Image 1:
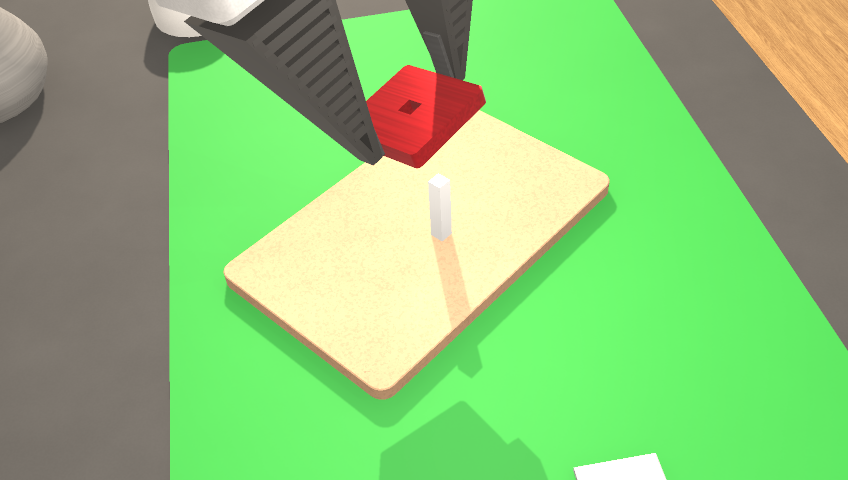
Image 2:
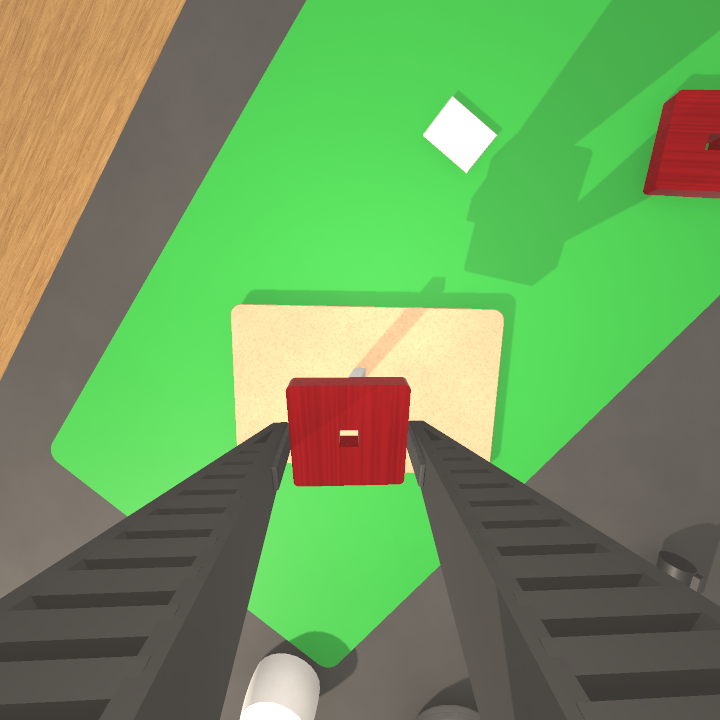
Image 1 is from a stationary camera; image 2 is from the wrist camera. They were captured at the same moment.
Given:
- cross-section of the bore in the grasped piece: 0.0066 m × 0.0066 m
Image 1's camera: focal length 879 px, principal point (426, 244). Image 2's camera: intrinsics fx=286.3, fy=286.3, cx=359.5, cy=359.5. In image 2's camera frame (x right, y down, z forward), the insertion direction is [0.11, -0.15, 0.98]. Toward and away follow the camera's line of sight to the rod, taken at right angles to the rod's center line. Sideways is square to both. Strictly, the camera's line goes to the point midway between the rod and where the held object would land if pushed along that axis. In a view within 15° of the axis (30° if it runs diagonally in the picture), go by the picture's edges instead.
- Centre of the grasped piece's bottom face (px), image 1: (415, 121)
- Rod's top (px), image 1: (439, 180)
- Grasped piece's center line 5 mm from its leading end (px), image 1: (411, 111)
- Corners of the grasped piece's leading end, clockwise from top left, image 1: (343, 140), (411, 78), (488, 101), (419, 170)
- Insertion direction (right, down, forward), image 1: [0.04, 0.69, 0.73]
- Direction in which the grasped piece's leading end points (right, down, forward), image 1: [0.28, 0.67, 0.69]
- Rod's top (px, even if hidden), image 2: (353, 386)
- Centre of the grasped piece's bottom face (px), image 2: (349, 427)
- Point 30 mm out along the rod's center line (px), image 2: (341, 406)
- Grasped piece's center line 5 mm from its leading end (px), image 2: (349, 435)
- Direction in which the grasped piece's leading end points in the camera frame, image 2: [-0.04, -0.34, 0.94]
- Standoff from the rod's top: 26.6 mm
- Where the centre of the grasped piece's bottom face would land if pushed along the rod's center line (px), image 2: (357, 405)
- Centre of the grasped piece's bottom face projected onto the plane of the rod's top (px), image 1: (418, 174)
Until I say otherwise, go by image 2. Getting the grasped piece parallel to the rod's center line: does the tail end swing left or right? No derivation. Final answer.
Left
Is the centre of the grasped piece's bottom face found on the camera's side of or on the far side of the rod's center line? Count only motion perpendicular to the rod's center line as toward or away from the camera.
Far side
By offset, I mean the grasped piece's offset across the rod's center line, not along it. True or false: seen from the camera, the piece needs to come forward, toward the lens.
True
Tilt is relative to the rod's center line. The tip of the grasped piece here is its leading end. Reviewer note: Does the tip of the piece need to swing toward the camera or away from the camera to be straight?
The tip needs to swing 7° away from the camera.
